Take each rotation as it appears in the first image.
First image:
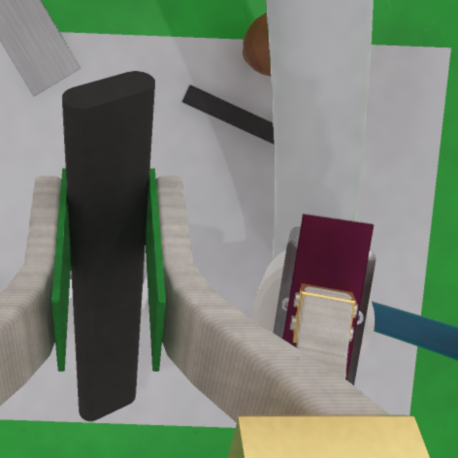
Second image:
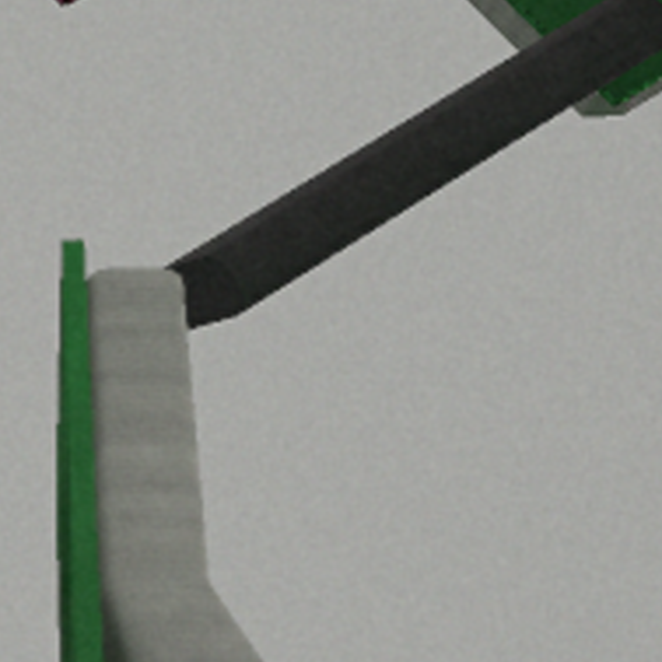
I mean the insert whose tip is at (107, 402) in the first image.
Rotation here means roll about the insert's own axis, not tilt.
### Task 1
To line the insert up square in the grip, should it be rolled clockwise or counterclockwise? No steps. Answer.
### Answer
clockwise

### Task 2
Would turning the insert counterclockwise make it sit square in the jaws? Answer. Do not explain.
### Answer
no
